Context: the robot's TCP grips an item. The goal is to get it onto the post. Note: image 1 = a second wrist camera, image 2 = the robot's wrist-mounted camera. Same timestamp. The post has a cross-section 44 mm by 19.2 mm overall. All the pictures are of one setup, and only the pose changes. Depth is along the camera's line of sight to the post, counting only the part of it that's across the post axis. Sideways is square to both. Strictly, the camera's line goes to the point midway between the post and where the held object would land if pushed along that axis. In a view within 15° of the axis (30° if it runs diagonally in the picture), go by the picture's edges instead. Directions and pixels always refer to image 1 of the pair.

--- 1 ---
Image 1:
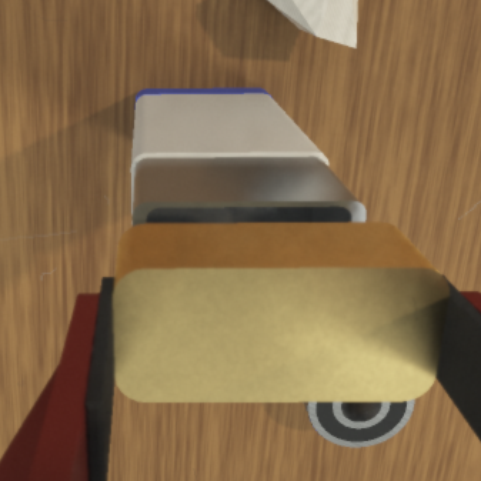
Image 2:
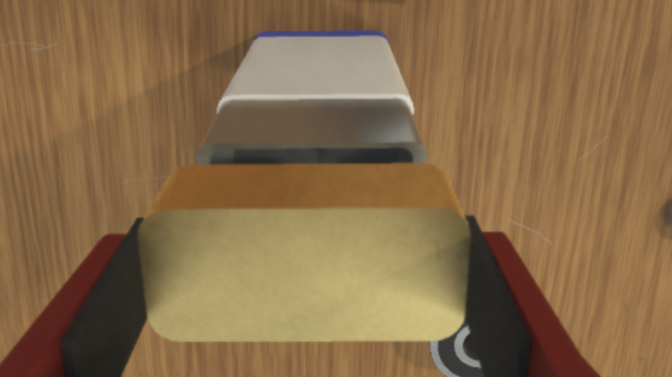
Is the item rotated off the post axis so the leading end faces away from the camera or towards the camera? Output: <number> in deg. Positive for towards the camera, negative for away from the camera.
0
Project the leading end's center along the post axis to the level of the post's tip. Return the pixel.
[246, 247]
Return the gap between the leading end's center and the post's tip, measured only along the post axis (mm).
12.3 mm

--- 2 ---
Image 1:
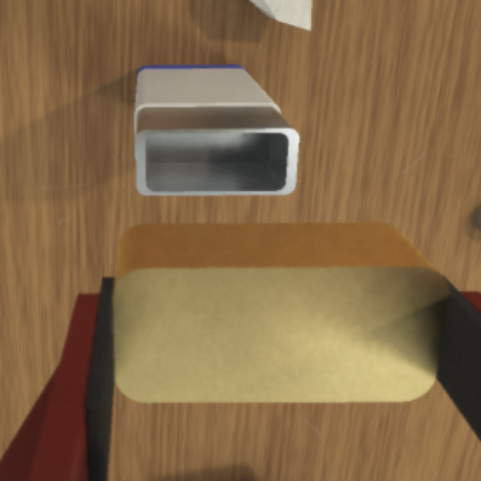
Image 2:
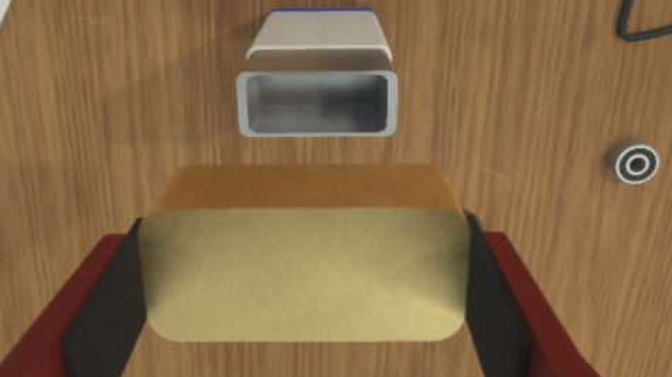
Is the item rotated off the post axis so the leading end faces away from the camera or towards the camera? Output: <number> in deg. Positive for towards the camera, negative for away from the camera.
0
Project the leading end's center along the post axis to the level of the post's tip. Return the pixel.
[216, 162]
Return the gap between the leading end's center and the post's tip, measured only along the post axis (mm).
59.4 mm

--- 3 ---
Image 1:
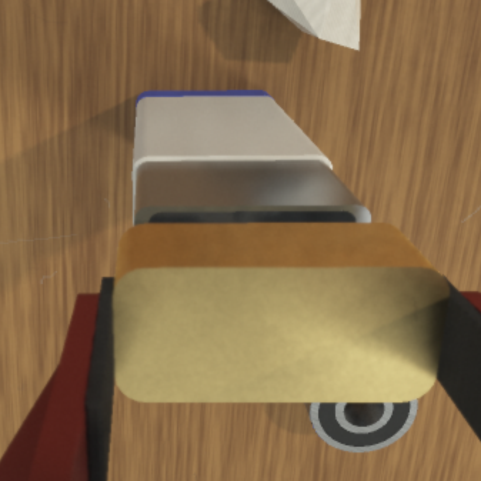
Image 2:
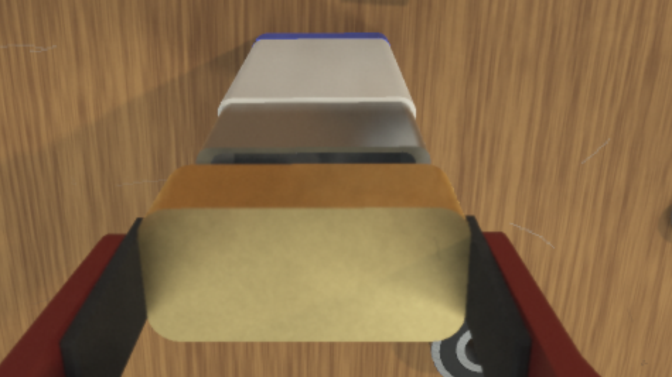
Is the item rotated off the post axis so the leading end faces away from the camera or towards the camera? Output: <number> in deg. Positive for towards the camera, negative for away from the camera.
0
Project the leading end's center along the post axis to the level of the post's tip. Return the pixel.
[248, 251]
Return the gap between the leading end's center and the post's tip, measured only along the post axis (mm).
10.8 mm

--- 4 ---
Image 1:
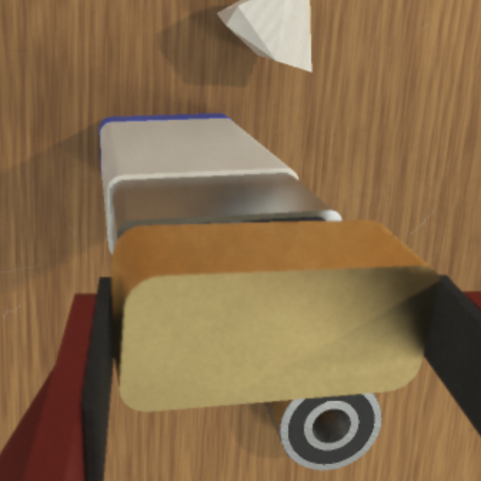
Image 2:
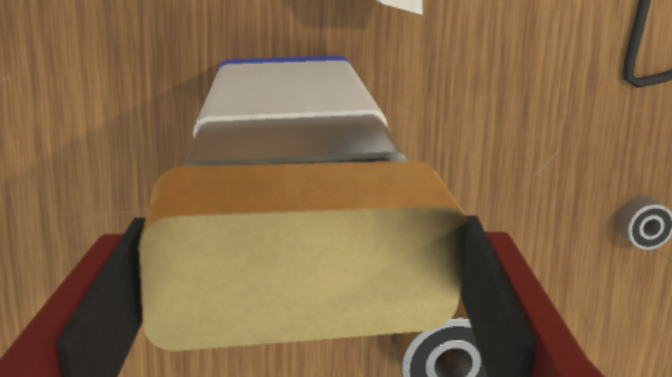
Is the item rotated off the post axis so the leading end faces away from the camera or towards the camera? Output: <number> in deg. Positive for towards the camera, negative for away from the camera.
7
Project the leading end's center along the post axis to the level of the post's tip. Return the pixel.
[231, 248]
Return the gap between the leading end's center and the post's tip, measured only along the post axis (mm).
13.1 mm

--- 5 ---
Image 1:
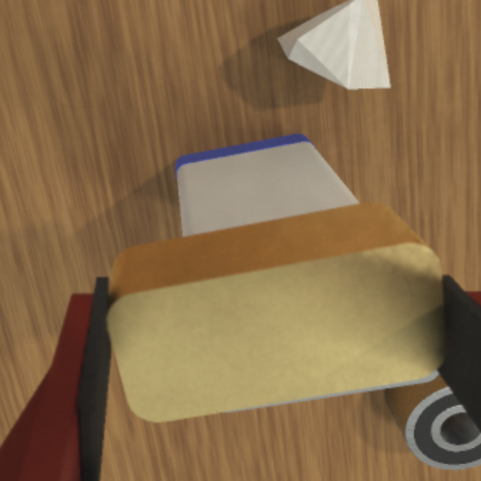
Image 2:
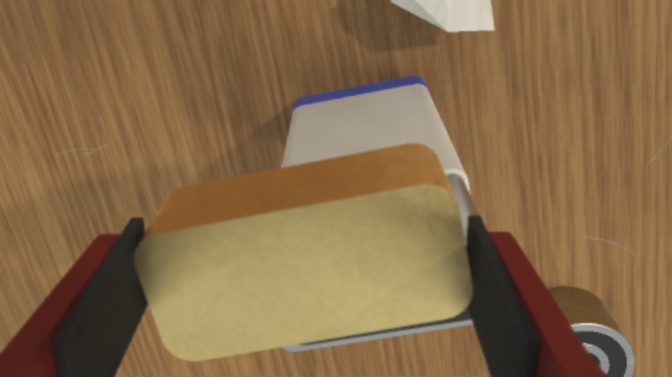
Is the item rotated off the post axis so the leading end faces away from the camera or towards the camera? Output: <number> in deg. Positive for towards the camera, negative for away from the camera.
-1
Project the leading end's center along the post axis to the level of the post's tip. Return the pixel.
[253, 267]
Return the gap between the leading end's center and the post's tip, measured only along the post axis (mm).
5.2 mm
